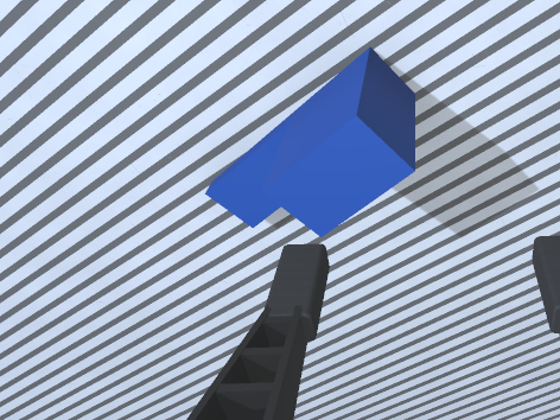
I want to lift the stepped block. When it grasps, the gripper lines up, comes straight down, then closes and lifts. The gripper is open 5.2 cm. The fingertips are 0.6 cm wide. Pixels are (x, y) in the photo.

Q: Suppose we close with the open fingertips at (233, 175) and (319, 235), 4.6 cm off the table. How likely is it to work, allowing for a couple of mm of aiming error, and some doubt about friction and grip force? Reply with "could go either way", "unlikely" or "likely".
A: unlikely
